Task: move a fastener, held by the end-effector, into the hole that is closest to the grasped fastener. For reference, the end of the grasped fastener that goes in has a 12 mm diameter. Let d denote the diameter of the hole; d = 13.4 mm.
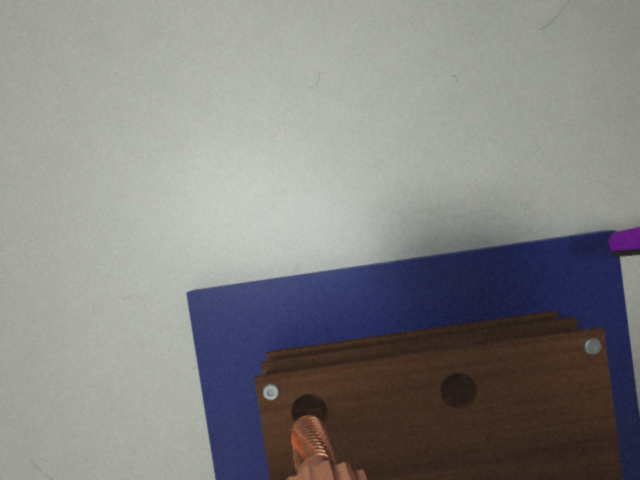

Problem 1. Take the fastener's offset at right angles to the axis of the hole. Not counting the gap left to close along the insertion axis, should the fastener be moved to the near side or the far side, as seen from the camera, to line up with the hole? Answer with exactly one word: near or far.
near
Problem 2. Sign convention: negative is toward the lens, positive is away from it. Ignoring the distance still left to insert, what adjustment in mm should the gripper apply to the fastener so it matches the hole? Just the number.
-1
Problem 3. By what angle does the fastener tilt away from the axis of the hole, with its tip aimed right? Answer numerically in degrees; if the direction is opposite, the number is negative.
-8.2
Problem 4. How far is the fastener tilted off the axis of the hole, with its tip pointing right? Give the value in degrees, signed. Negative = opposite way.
-8.2
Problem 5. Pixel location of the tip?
(308, 431)
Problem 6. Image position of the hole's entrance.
(309, 411)
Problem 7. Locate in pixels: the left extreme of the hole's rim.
(291, 410)
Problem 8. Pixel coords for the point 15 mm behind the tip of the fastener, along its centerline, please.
(313, 456)
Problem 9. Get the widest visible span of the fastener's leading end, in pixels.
35
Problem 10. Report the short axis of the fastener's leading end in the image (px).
32
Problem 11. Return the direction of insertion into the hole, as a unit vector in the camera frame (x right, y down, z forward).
[0.01, -0.03, 1.00]
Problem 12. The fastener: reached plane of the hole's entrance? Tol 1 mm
no
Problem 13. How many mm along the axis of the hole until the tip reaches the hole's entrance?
12 mm
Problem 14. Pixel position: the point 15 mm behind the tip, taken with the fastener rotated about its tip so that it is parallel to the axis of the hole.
(306, 456)
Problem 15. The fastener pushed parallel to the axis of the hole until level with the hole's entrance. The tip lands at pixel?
(309, 414)
